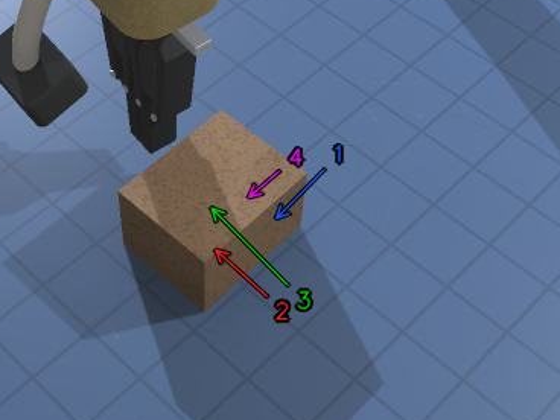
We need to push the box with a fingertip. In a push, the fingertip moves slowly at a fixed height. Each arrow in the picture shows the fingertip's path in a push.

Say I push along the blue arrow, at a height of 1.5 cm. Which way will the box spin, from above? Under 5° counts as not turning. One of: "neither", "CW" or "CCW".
CW
